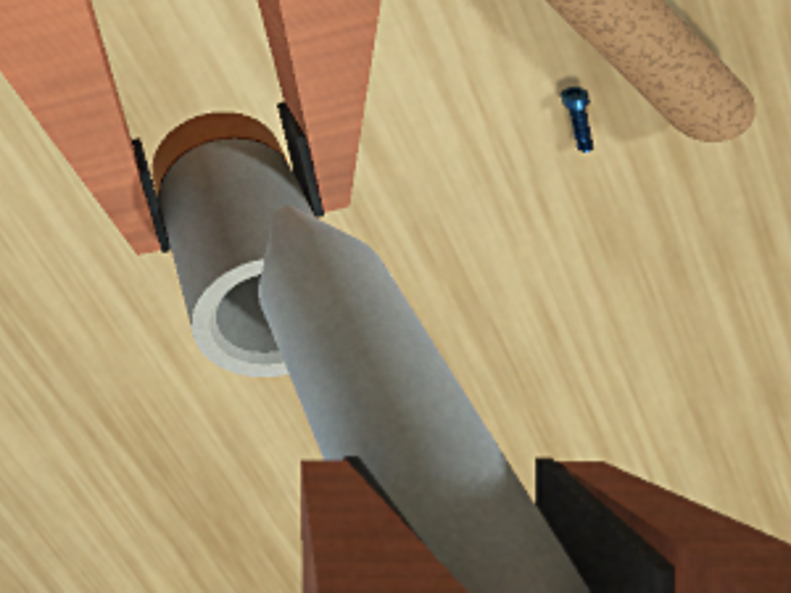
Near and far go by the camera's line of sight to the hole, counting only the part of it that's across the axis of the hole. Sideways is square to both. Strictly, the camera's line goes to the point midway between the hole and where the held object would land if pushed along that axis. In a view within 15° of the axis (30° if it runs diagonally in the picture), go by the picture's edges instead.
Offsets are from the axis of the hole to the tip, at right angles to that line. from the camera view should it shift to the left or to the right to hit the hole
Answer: to the left
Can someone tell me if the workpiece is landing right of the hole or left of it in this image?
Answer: It's landing right of it.
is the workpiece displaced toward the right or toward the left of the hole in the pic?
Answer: toward the right
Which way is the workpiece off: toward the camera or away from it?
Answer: Toward the camera, 23.3 mm.
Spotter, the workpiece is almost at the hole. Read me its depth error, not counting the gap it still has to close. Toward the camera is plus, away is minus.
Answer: +23.3 mm
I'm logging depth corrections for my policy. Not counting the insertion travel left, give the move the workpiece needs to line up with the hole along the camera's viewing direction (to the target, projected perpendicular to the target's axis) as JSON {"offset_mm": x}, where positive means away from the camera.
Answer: {"offset_mm": 23.3}
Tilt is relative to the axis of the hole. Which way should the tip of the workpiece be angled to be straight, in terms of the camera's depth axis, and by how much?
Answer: Toward the camera, 5°
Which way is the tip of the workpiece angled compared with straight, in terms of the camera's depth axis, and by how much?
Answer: Away from the camera, 5°
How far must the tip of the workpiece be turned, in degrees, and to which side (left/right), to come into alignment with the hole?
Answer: 2 degrees, right
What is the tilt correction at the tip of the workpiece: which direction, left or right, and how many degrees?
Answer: Right, 2°
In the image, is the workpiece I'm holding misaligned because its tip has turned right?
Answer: No
